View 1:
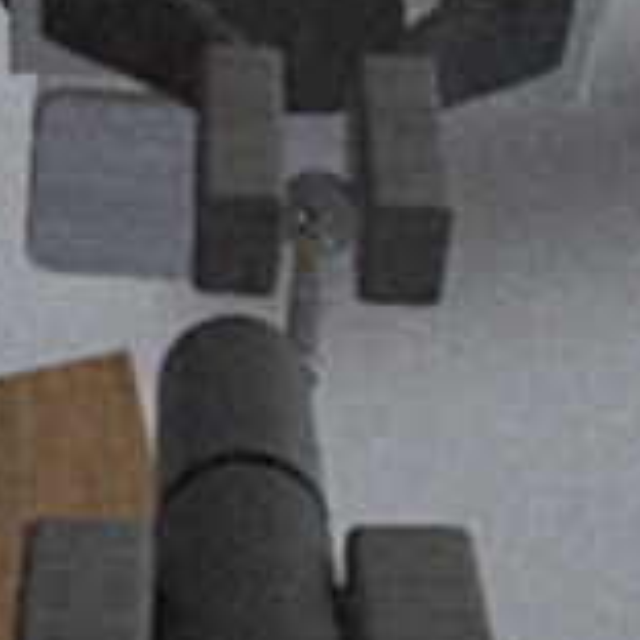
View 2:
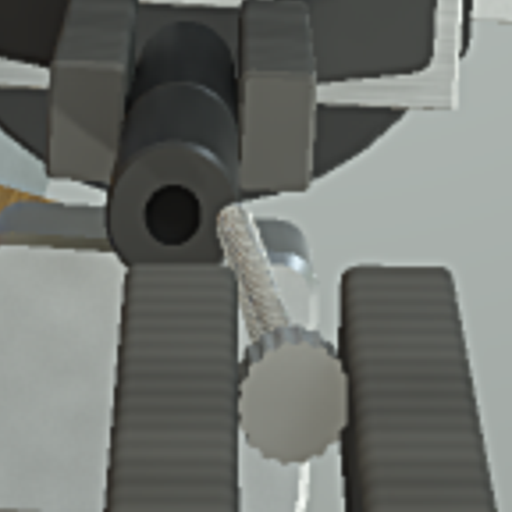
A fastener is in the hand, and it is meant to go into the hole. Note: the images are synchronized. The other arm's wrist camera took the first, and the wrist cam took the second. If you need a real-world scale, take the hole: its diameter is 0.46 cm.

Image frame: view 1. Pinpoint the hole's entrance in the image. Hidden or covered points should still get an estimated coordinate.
(232, 385)
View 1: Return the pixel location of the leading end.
(299, 378)
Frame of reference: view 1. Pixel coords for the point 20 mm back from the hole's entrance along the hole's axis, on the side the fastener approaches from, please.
(224, 263)
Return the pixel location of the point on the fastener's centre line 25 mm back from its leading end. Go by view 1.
(317, 218)
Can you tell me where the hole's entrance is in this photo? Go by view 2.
(172, 215)
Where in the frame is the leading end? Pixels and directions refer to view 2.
(234, 222)
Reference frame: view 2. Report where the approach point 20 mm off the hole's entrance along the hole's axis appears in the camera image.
(164, 315)
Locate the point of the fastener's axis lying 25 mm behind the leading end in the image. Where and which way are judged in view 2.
(289, 385)
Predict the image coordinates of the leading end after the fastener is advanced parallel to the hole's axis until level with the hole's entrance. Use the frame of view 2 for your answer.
(234, 216)
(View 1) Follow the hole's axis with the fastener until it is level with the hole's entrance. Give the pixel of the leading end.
(300, 388)
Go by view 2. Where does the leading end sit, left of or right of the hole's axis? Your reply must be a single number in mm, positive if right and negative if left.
4.9
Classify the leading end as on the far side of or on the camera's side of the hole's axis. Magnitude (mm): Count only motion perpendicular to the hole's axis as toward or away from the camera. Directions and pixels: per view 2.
0.0 mm
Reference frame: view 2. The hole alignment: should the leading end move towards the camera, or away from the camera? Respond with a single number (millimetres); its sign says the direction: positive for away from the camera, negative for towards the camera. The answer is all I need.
0.0
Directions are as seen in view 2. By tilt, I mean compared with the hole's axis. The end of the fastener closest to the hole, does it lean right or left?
It leans left.
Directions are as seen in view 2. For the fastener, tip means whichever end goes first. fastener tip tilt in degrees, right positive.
-7
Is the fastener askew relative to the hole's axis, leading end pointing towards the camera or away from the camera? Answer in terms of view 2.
Towards
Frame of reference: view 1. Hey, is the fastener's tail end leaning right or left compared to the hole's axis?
Right
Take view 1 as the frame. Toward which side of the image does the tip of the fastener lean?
Left
